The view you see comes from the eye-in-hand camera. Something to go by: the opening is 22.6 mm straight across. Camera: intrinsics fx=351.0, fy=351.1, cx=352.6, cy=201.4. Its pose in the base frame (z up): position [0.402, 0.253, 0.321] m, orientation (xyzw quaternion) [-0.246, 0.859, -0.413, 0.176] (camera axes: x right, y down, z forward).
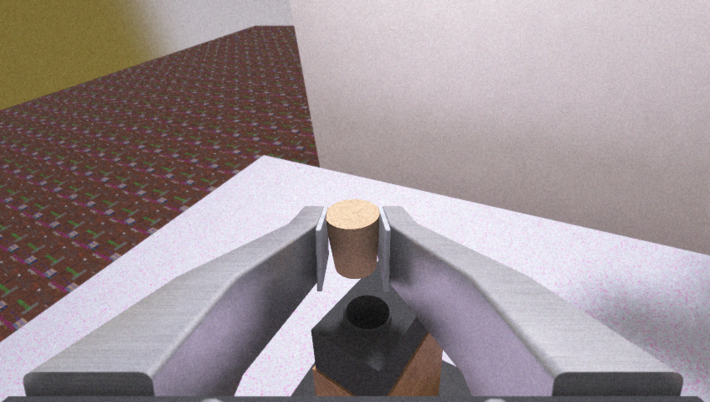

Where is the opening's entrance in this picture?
(367, 311)

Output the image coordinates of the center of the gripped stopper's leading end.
(355, 264)

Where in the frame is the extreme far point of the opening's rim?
(367, 295)

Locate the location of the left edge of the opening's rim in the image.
(345, 311)

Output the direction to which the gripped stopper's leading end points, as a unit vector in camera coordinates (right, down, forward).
[0.05, 0.85, 0.52]

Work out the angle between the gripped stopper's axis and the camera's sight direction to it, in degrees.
49

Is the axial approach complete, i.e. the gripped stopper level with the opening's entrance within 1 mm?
No

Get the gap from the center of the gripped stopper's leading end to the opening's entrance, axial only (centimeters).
3.1

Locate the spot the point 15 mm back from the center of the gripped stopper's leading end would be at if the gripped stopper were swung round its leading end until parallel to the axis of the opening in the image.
(355, 238)

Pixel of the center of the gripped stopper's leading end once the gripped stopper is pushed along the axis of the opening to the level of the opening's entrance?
(356, 310)

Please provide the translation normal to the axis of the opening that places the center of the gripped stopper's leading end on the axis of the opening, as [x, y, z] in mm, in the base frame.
[-4.8, -2.8, -0.4]

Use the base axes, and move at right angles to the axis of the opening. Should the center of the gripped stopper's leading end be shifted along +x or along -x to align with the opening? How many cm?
0.5 cm -x

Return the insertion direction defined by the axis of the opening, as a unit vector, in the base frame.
[0.00, 0.13, -0.99]

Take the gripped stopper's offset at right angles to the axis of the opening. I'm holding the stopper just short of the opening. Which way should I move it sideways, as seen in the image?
Right.

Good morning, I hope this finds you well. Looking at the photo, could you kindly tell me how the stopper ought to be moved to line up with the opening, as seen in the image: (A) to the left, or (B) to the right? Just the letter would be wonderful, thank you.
B

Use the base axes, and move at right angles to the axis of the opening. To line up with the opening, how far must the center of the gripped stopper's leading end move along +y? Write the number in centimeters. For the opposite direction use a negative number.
-0.3

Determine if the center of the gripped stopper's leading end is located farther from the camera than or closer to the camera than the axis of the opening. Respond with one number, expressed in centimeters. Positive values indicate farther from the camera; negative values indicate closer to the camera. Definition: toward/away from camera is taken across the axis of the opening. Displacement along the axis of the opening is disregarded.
0.0

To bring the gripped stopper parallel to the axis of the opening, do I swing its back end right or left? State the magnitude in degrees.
2° right

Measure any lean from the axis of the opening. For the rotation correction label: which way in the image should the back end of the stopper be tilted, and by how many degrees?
Right, 2°
